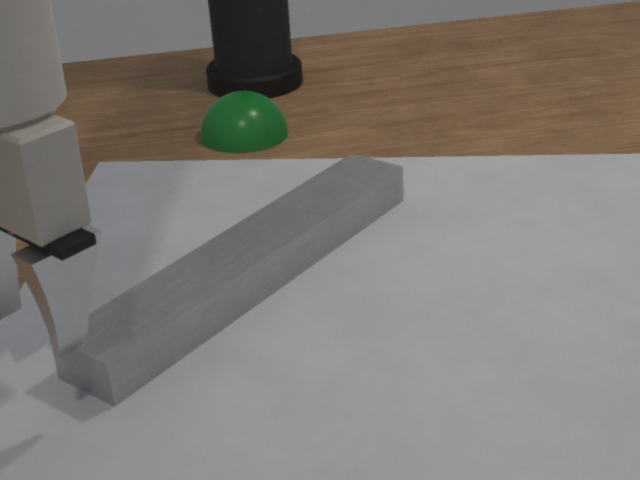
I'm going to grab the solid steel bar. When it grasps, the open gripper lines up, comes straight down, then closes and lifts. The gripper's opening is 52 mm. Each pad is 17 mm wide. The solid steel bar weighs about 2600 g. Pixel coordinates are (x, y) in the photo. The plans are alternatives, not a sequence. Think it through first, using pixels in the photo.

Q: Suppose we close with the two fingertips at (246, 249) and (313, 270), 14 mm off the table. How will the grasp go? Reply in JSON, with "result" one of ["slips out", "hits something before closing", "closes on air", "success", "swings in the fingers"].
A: Way in: a finger hits the solid steel bar at (238, 236).
Answer: {"result": "hits something before closing"}

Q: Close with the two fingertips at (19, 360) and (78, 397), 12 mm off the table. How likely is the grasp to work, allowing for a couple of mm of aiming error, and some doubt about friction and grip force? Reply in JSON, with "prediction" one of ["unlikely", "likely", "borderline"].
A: Way in: clear.
Between the pads: nothing. They close 4 mm to the side of it.
Answer: {"prediction": "unlikely"}
